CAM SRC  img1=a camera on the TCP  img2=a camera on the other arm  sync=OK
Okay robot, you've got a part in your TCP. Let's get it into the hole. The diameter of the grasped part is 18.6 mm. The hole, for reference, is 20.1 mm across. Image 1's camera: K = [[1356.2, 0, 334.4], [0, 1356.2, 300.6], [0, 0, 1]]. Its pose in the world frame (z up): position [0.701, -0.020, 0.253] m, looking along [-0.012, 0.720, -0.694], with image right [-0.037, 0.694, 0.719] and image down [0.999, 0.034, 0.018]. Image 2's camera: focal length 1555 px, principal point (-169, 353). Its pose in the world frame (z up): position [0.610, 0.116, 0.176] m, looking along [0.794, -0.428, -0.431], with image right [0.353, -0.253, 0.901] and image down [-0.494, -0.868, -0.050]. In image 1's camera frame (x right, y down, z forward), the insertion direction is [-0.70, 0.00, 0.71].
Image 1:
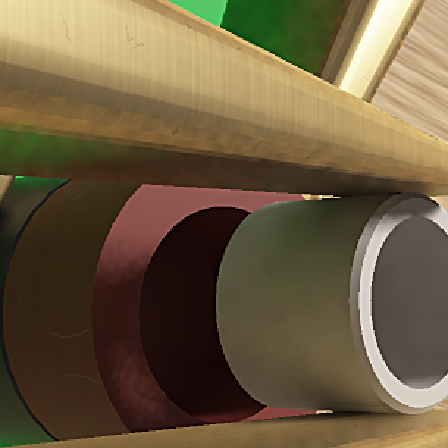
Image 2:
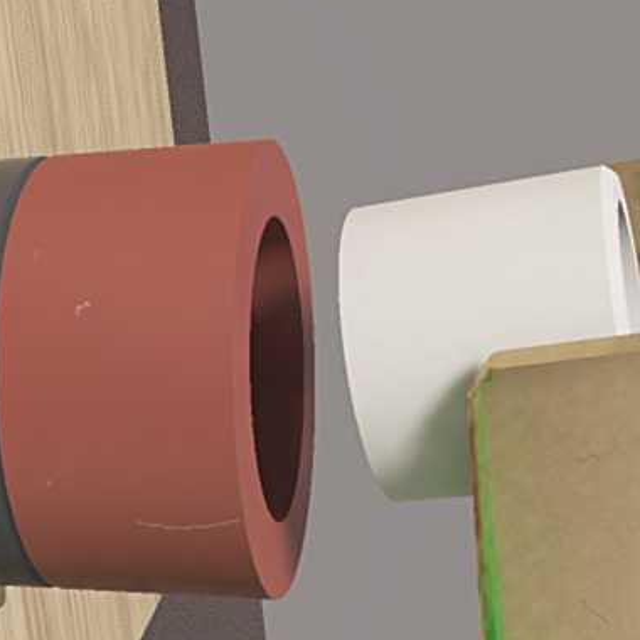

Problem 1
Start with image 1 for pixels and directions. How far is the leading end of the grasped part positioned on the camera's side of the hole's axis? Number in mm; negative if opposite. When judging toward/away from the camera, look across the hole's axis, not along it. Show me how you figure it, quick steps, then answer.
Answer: Image 1: leading end at (285, 305), hole at (227, 314)
Image 2: leading end at (378, 354), hole at (279, 368)
Let g be the gap along the axis, d the offset away from image 1's camera, and s the offset downward in image 1
s ≈ -0.8 mm
In image 1 it looks 5.2 mm out along the axis: 0.64 g + 0.77 d = 5.2
In image 2 it looks 6.0 mm out along the axis: 0.99 g - 0.09 d + 0.15 s = 6.0
Solving: g = 6.3 mm, d = 1.5 mm
Answer: -1.5

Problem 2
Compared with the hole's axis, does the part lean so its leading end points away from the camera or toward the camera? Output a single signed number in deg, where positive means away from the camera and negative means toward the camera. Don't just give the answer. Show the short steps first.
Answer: If it were straight, the part would be seen about 42° from end-on
It's seen about 51° from end-on
Its rear end leans 51 - 42 = 9° away from the camera, so its leading end points toward the camera
Answer: -9

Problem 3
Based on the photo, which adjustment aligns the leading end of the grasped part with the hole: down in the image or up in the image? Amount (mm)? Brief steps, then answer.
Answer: Leading end at (285, 305), hole at (227, 314)
Gap along the axis ≈ 6.3 mm
Pushed straight in, it lands at (239, 305)
Its miss has a component of 9.1 px up in the image
Scale that way ≈ 10.78 px/mm
Offset = 9.1 / 10.78 = 0.8 mm
Answer: down, 0.8 mm
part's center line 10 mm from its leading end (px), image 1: (376, 303)
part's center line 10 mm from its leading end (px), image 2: (551, 332)
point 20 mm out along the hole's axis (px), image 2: (622, 365)
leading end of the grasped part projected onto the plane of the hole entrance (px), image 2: (274, 355)

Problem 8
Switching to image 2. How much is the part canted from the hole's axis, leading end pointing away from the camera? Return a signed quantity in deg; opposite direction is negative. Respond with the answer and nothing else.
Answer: +5

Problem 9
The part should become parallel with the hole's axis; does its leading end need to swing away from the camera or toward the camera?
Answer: toward
